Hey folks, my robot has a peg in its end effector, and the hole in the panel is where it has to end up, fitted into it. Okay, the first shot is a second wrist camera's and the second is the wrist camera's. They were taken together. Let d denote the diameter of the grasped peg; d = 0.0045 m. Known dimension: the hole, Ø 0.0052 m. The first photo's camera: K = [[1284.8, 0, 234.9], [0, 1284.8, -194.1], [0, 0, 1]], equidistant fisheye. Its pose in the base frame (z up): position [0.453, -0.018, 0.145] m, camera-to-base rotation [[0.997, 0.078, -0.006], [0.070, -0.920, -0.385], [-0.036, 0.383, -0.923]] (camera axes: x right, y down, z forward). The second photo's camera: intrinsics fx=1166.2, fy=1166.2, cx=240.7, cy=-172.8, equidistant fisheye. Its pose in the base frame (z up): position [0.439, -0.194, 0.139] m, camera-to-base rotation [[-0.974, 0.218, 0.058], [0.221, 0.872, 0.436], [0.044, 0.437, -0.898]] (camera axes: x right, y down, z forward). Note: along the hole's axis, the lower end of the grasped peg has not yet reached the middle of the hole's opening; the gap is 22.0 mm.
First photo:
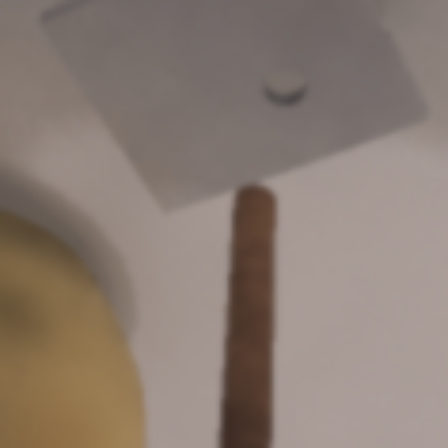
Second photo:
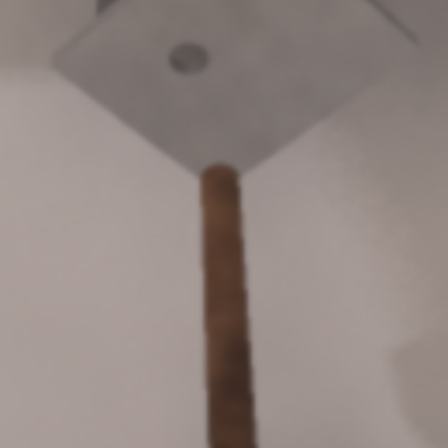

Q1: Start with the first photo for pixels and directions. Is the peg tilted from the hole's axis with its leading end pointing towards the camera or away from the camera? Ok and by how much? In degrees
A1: 0°
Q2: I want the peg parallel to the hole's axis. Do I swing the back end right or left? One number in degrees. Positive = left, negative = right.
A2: 0
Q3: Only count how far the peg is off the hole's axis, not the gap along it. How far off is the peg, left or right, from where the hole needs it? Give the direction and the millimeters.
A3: 3.1 mm left
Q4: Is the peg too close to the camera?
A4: Yes.
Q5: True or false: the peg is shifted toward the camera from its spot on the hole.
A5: True
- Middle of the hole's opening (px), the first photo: (285, 89)
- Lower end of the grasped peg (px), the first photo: (254, 199)
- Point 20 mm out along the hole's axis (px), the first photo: (284, 197)
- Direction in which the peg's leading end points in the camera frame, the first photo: [0.04, -0.38, 0.92]
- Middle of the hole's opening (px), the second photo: (188, 58)
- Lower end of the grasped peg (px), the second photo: (219, 176)
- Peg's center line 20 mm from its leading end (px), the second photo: (226, 309)
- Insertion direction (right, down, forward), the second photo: [-0.04, -0.44, 0.90]
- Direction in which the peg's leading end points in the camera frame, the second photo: [-0.04, -0.44, 0.90]
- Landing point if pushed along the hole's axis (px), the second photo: (214, 60)
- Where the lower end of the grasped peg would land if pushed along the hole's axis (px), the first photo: (259, 79)
